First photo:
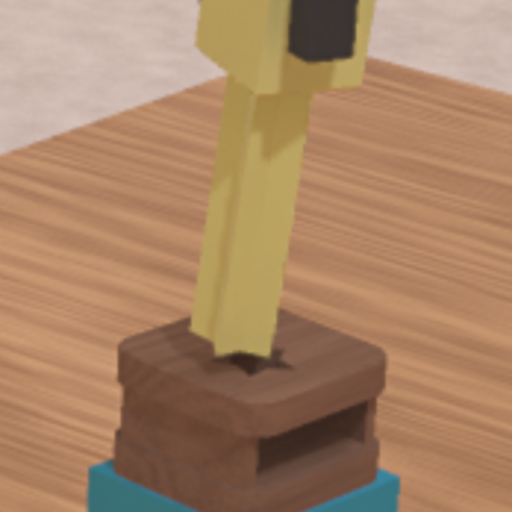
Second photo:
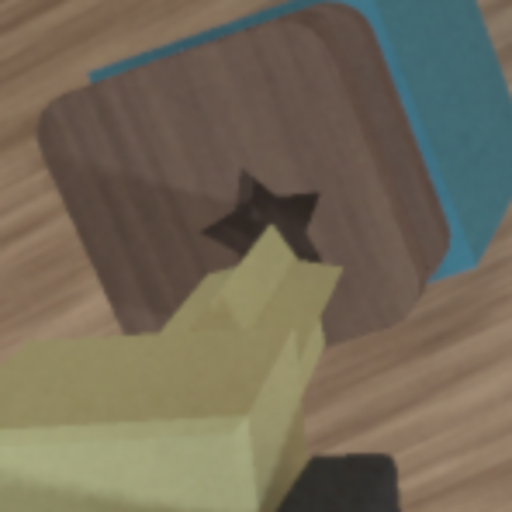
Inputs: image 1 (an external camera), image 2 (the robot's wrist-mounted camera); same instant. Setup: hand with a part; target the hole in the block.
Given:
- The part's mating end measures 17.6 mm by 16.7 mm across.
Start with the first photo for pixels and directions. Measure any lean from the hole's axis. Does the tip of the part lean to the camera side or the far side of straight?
It leans to the far side, by 5°.
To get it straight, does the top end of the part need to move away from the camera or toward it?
Away
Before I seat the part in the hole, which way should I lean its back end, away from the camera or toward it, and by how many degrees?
Away from the camera, by 5 degrees.
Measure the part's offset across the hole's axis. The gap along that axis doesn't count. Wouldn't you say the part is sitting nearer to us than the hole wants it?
Yes
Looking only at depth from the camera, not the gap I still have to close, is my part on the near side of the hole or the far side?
It's on the near side.
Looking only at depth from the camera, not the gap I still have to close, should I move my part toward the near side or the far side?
Toward the far side.
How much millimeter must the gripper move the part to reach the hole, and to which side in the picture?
4.3 mm to the right
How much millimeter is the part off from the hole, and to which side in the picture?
4.3 mm to the left
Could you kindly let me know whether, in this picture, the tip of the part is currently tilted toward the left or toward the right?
The tip is tilted toward the left.
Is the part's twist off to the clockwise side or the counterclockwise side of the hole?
clockwise
